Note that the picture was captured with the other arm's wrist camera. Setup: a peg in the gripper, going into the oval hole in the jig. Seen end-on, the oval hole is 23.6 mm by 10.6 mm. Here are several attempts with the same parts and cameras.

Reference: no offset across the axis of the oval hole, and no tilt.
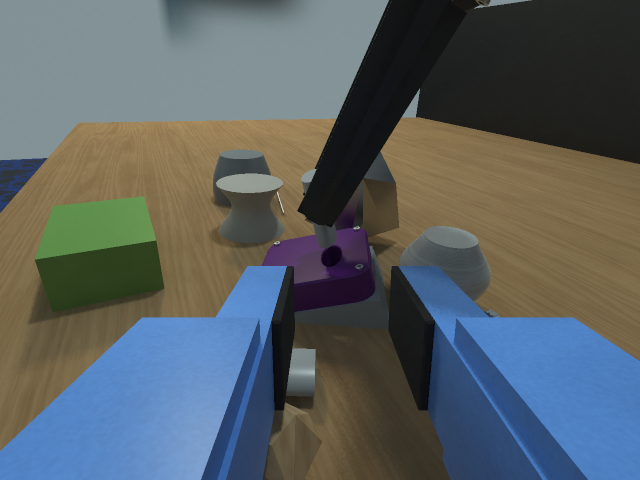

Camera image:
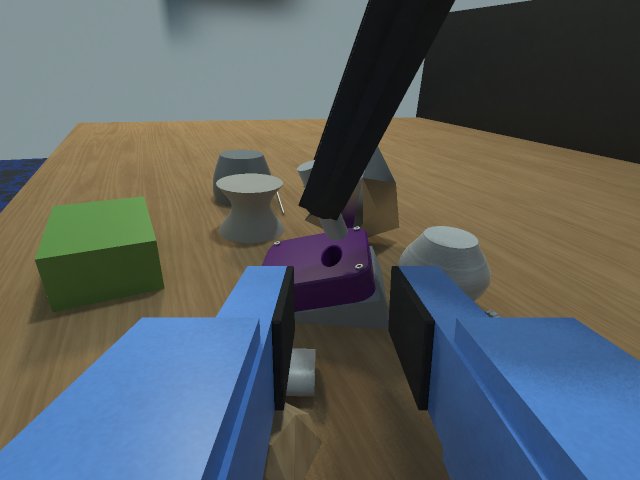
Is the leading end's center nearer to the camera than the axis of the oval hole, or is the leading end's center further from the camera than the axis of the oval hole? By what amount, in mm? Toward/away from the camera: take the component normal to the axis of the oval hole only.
Nearer, 14 mm
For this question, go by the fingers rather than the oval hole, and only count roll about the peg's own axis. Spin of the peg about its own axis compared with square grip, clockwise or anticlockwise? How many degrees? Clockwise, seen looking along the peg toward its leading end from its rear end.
Anticlockwise, 17 deg
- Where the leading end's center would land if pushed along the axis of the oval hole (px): (344, 265)

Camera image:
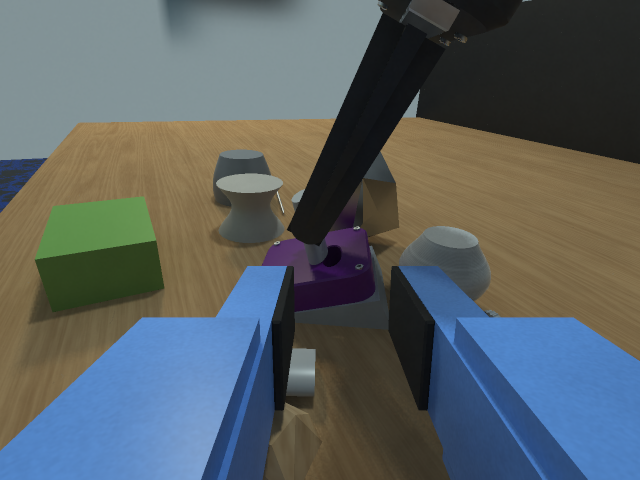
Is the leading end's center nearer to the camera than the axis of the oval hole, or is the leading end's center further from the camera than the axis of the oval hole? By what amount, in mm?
Further, 3 mm
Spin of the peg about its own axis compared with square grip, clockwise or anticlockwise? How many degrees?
0 deg
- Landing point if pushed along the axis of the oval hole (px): (318, 255)

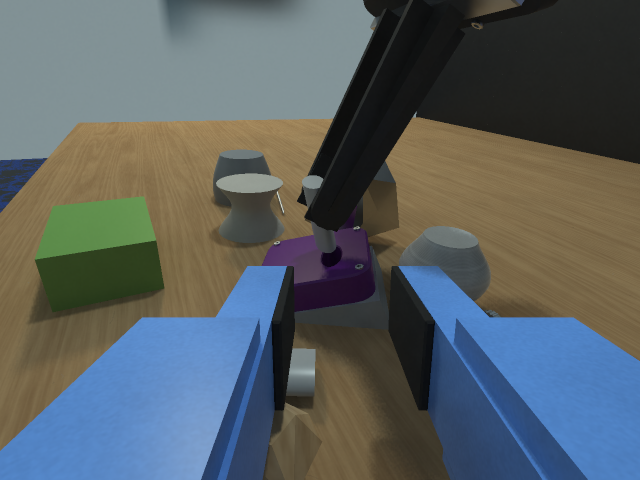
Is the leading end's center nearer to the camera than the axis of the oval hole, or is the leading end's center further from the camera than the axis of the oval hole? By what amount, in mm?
Further, 1 mm
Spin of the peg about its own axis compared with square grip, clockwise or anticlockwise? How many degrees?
0 deg
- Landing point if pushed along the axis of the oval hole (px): (328, 255)

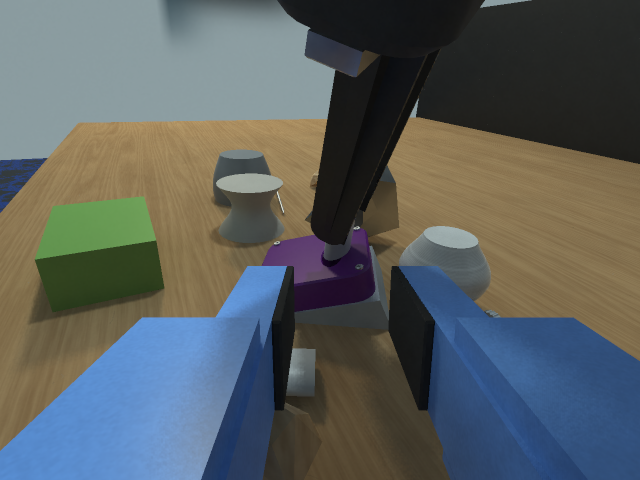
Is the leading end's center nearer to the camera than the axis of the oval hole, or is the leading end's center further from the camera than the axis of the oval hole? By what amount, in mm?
Nearer, 1 mm
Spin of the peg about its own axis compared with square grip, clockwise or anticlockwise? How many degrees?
Clockwise, 4 deg
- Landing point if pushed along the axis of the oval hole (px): (338, 254)

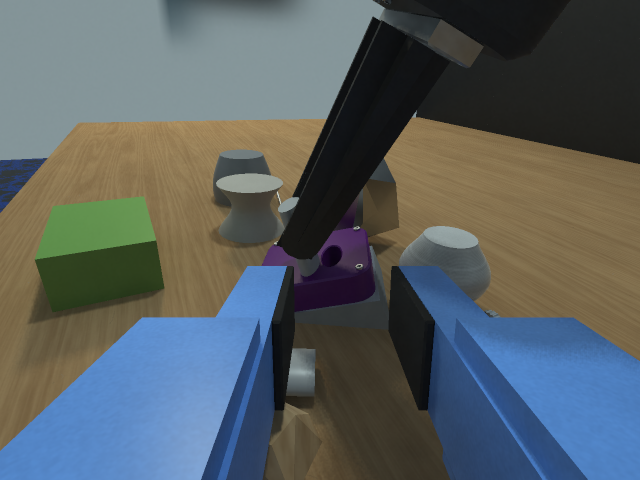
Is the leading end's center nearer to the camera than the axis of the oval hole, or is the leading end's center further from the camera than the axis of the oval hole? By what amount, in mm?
Nearer, 6 mm
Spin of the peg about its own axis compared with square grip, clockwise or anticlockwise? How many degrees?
Anticlockwise, 1 deg
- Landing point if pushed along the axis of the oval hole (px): (310, 266)

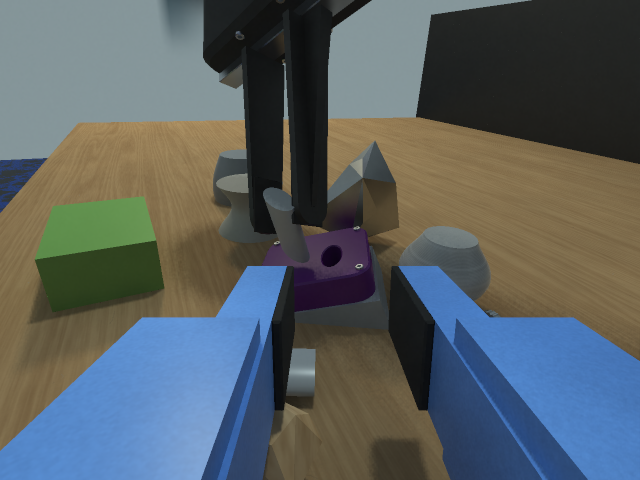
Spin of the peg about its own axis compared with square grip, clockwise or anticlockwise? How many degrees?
Clockwise, 25 deg
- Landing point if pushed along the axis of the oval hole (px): (299, 263)

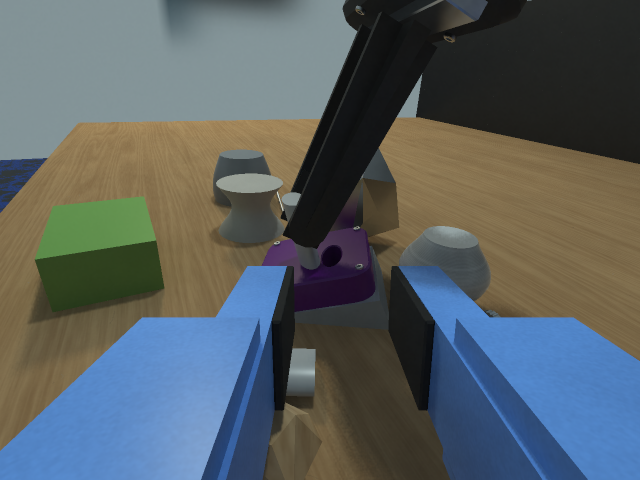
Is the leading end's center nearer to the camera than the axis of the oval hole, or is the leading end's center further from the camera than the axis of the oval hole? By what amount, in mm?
Nearer, 3 mm
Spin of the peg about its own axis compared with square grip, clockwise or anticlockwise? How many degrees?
Anticlockwise, 8 deg
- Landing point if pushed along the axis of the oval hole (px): (310, 263)
